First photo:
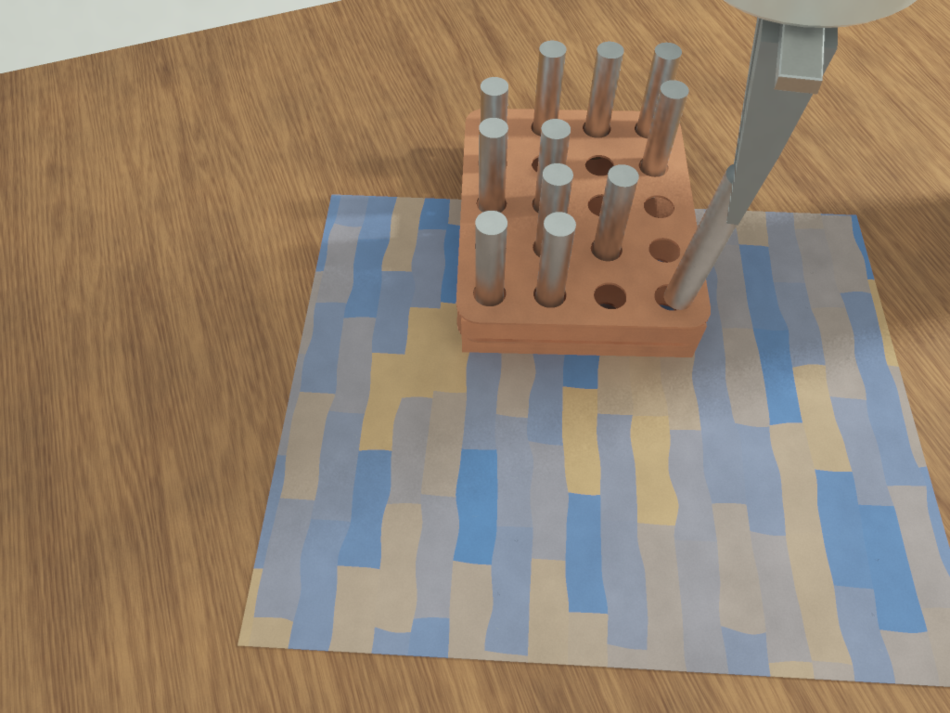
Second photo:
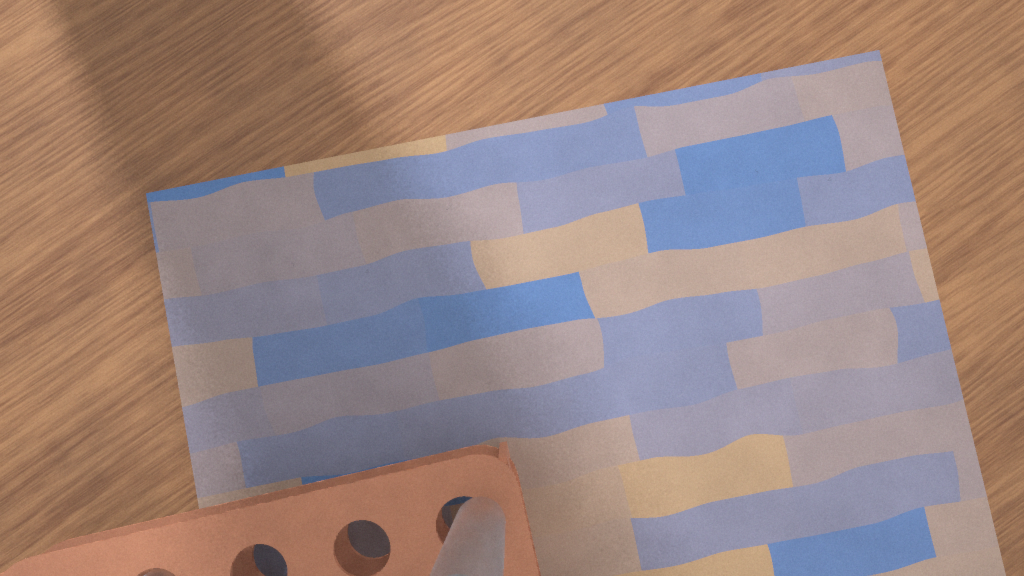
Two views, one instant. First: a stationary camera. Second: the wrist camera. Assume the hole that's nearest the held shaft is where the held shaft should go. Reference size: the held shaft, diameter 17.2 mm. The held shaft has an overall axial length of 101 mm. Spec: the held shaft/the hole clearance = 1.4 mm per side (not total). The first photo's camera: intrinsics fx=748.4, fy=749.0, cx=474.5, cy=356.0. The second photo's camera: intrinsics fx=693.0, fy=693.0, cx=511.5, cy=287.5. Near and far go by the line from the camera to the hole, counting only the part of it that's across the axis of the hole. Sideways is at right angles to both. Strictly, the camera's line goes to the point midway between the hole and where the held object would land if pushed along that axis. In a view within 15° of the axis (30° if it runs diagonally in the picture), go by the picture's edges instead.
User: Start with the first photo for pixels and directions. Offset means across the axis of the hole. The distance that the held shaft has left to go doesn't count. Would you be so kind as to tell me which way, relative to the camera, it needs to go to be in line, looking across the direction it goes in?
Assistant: Away from the camera

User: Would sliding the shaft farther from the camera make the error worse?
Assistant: No

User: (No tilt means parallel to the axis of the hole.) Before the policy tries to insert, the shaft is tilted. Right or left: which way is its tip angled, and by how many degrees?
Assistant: Left, 4.5 degrees

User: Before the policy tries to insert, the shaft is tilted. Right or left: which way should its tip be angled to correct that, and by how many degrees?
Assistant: Right, 4.5 degrees

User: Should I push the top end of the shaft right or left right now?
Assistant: Left

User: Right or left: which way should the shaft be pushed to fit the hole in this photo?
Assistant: It should be pushed to the left.
